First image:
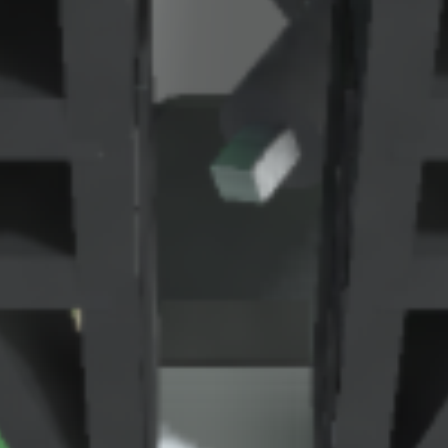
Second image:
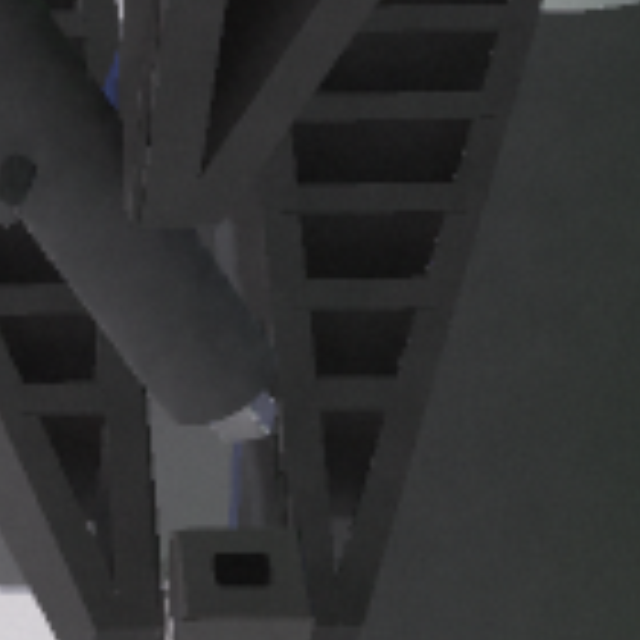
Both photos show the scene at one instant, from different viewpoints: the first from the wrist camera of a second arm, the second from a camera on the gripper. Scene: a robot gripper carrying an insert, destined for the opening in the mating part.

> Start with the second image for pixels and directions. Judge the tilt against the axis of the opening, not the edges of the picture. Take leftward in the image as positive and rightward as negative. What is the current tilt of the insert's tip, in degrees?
-33.2°
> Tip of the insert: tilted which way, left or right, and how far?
33.2° to the right
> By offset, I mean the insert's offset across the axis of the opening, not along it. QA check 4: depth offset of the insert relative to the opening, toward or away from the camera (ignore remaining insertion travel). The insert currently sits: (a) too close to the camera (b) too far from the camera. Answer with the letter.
b
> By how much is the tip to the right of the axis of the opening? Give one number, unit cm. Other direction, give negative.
-0.11
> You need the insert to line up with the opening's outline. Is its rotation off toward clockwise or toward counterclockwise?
It's off toward clockwise.
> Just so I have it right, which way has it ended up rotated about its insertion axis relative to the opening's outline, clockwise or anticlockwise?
Clockwise
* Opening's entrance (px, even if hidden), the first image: (233, 346)
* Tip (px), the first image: (236, 184)
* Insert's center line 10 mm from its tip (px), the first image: (315, 87)
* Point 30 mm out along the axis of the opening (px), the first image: (229, 47)
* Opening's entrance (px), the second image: (242, 569)
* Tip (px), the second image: (250, 425)
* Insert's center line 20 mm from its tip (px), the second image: (102, 215)
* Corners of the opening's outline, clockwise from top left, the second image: (211, 553), (269, 552), (274, 586), (215, 587)
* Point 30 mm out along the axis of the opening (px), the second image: (300, 247)
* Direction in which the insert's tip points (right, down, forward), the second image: [0.55, 0.58, 0.61]
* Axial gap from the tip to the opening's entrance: 1.08 cm
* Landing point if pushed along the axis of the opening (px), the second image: (233, 529)
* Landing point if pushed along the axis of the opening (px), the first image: (238, 301)
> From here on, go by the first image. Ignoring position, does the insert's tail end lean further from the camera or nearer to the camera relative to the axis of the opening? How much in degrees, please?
6.3° nearer
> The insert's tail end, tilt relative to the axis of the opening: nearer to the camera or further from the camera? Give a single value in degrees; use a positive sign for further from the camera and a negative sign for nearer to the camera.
-6.3
